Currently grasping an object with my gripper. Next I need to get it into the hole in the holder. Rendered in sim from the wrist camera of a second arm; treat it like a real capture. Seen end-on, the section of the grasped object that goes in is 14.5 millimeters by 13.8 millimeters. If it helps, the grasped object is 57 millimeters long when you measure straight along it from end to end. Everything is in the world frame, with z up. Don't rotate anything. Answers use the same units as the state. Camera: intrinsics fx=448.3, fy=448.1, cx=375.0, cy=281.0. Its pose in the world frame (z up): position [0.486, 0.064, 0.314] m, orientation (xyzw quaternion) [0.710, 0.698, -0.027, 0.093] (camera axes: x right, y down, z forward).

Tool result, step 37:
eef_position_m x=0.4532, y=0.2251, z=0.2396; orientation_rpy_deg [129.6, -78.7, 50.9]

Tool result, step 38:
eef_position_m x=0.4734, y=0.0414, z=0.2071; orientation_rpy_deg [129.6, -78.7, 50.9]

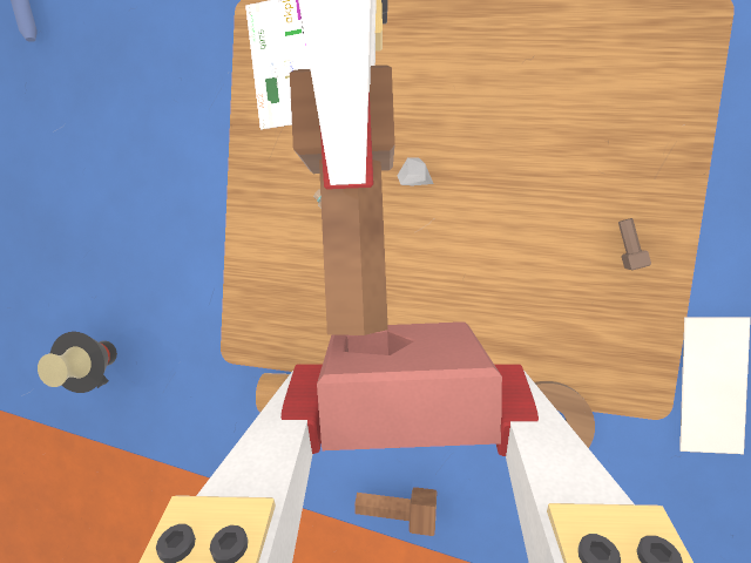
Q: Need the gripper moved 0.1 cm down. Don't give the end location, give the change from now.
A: x=0.0000, y=0.0000, z=-0.0010
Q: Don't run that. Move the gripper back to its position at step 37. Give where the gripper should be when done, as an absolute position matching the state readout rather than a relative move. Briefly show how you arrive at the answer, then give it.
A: Now at x=0.4734, y=0.0414, z=0.2071
Move by x=-0.0202, y=0.1837, z=0.0325
x: 0.4734 - 0.0202 = 0.4532
y: 0.0414 + 0.1837 = 0.2251
z: 0.2071 + 0.0325 = 0.2396
So: x=0.4532, y=0.2251, z=0.2396
